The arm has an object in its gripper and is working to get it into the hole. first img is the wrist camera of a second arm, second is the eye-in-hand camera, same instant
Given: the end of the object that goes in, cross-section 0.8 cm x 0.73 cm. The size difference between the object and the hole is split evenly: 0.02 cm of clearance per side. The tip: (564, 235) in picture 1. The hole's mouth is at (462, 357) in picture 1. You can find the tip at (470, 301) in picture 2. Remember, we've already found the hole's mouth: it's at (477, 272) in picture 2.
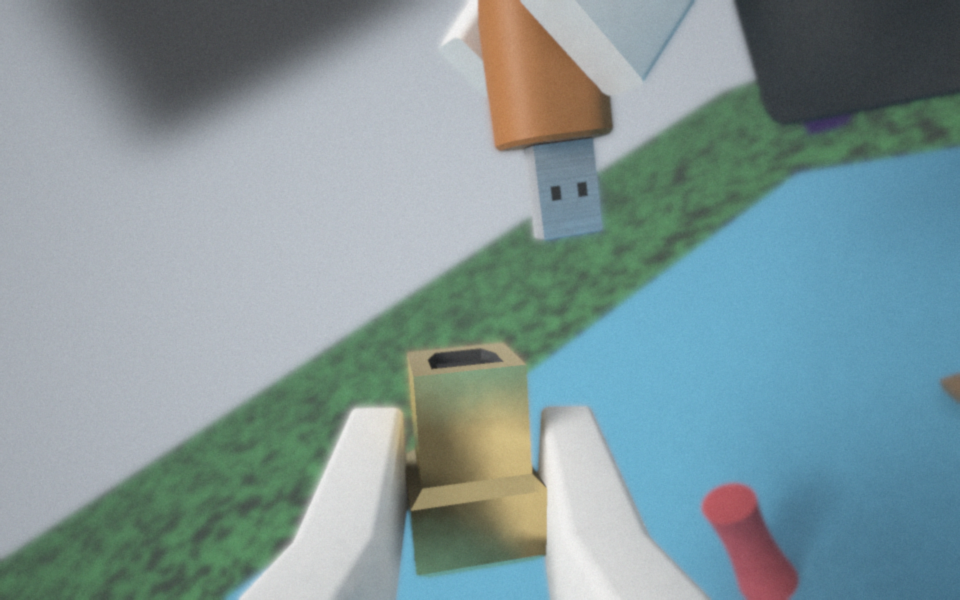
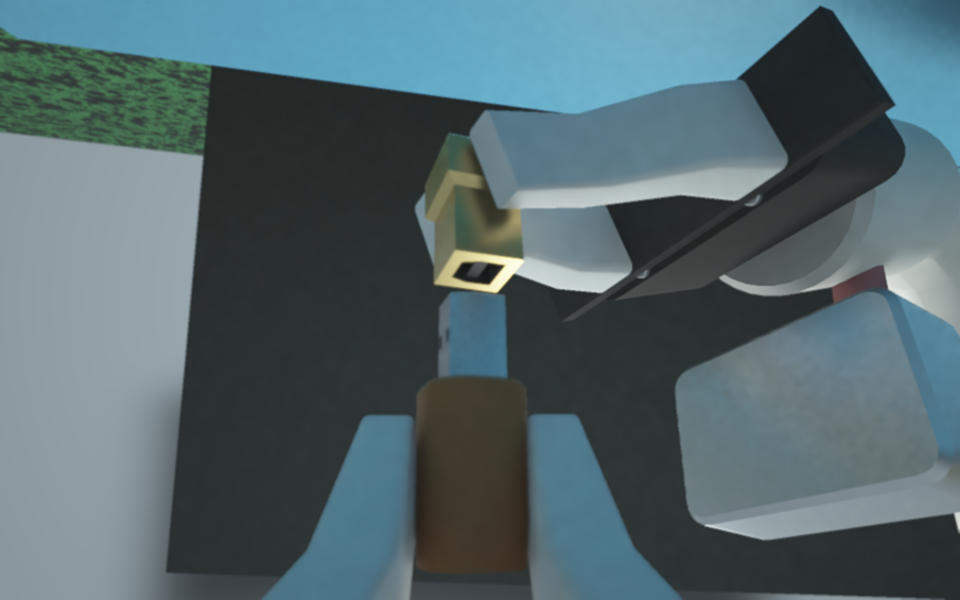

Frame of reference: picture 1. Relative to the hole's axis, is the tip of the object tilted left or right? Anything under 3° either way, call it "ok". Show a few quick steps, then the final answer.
Tip at (564, 235)
20 mm back along its center line: (546, 79)
If it were straight, that would be at (558, 78)
The difference has a component of 12.7 px left
At about 7.9 px/mm, that's 12.7 / 7.9 = 1.6 mm
Its tail end leans asin(1.6 / 20) = 5° that way, so its tip points right
Final answer: right
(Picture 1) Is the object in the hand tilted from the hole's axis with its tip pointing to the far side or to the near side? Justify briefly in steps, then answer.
If it were straight, the object would be seen about 87° from end-on
It's seen about 85° from end-on
Its tail end leans 87 - 85 = 2° to the near side, so its tip points to the far side
Final answer: far side
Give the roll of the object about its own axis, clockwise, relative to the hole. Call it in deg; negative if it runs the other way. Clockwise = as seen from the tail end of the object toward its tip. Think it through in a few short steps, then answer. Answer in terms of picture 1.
Across its tip, its midline runs from (535, 240) to (592, 230)
Matched to the hole, that would run from (535, 239) to (592, 230)
So it's rolled about 2° counterclockwise
Final answer: -2
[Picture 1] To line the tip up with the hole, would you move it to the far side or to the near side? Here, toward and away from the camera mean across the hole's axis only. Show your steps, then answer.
Picture 1: tip at (564, 235), hole at (462, 357)
Picture 2: tip at (470, 301), hole at (477, 272)
Let g be the gap along the axis, d the offset away from picture 1's camera, and s the offset to the right in picture 1
s ≈ 13.6 mm
In picture 1 it looks 15.2 mm out along the axis: 0.97 g + 0.25 d - 0.02 s = 15.2
In picture 2 it looks -1.1 mm across the axis (right is positive): -0.83 d + 0.56 s = -1.1
Solving: g = 13.2 mm, d = 10.5 mm
Final answer: near side
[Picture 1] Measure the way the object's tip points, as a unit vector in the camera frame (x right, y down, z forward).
[0.14, 0.97, 0.18]
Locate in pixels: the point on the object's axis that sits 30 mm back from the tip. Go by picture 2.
(470, 534)
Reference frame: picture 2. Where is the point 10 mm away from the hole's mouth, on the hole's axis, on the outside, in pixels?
(479, 325)
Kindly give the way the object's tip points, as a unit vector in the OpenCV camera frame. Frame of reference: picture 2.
[-0.01, -0.94, 0.35]
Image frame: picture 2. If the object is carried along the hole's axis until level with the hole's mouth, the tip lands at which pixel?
(468, 219)
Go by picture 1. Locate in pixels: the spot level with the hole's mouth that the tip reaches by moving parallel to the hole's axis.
(567, 333)
